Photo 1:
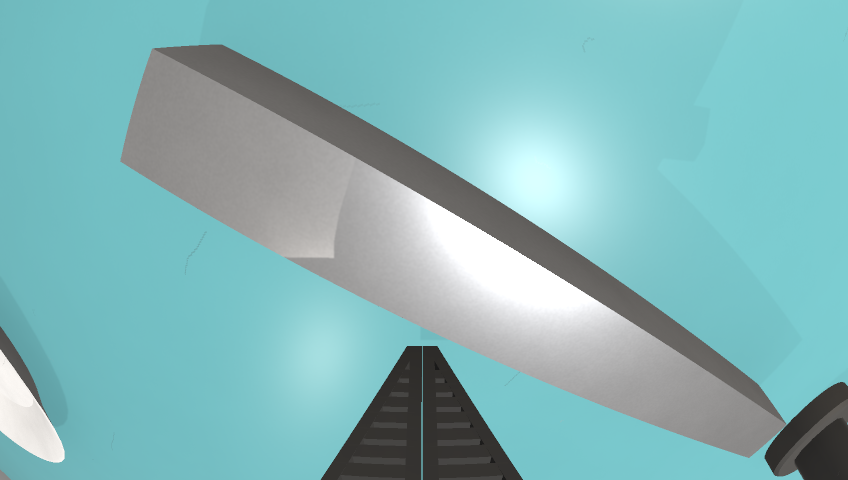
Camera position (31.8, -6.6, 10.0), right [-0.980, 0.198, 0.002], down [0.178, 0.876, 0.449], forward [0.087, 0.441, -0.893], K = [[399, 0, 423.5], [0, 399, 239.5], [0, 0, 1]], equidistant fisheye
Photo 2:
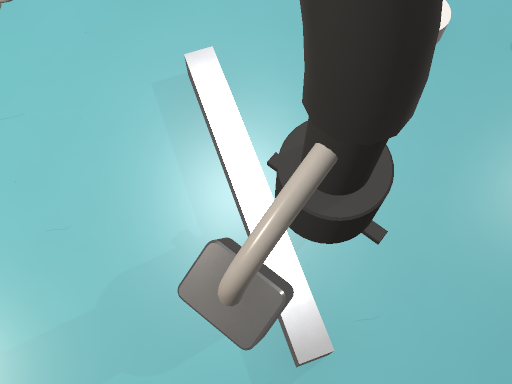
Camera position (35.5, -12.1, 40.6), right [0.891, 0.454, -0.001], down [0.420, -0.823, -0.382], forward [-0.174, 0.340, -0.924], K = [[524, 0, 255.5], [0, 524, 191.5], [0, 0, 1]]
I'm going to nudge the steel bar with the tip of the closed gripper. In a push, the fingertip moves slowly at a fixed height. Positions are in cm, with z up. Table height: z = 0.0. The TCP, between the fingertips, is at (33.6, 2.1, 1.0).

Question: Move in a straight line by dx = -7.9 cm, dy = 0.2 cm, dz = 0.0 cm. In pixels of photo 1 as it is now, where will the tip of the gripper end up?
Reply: (658, 320)

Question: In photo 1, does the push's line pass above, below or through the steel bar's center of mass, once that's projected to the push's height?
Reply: Through it

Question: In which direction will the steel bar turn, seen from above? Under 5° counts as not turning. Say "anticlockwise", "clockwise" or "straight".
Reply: straight

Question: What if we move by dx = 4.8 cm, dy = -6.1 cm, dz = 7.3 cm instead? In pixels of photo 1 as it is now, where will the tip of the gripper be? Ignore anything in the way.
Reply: (15, 422)

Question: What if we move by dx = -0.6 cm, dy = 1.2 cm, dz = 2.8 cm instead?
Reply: (451, 458)
